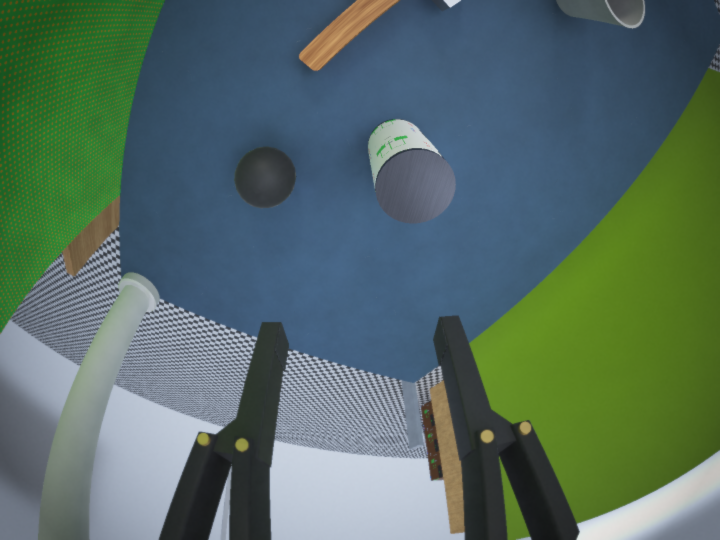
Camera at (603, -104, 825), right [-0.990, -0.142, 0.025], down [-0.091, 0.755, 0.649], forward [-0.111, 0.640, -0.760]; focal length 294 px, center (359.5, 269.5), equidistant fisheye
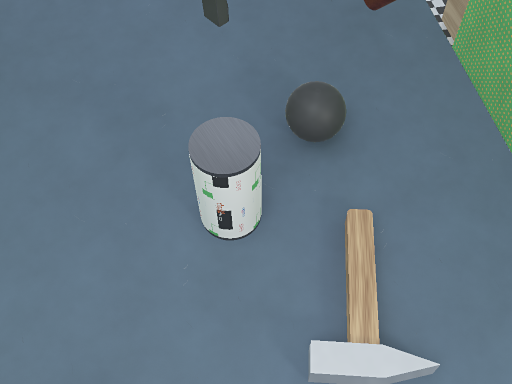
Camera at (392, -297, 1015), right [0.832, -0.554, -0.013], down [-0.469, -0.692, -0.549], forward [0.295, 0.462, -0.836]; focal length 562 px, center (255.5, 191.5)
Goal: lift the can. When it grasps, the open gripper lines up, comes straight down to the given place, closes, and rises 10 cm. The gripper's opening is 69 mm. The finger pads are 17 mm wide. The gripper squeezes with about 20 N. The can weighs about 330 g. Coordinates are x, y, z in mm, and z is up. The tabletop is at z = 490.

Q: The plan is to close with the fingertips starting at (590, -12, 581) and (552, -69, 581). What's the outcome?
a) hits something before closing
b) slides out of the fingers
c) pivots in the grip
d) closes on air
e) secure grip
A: b
